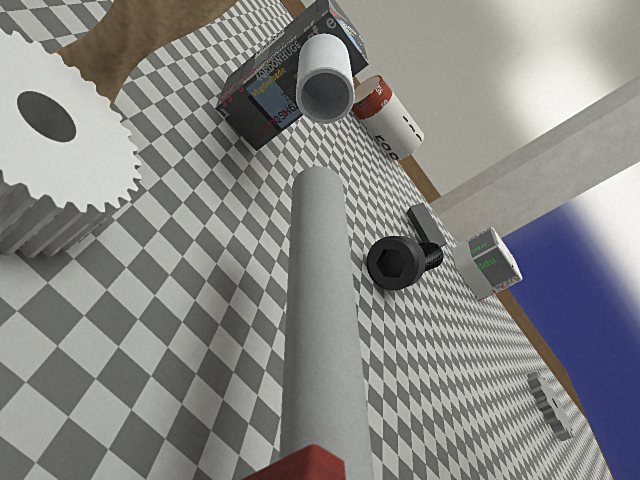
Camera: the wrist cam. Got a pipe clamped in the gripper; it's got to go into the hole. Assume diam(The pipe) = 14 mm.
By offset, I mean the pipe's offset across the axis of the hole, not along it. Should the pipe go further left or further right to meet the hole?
right

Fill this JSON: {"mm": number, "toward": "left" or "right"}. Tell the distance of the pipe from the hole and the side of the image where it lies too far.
{"mm": 3, "toward": "left"}

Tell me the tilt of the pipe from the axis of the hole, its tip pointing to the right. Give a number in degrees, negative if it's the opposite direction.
-1

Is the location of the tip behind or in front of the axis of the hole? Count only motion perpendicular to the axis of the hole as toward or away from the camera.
behind

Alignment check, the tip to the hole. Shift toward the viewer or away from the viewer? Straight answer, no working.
toward
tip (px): (317, 188)
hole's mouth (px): (325, 96)
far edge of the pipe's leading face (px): (318, 210)
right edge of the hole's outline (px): (349, 96)
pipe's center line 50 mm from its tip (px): (321, 322)
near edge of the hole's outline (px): (325, 72)
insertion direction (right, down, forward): [-0.01, -0.60, 0.80]
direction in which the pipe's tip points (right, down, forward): [-0.02, -0.60, 0.80]
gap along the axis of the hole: 30 mm
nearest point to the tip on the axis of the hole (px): (326, 140)
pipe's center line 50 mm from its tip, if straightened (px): (318, 322)
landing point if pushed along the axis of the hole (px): (317, 140)
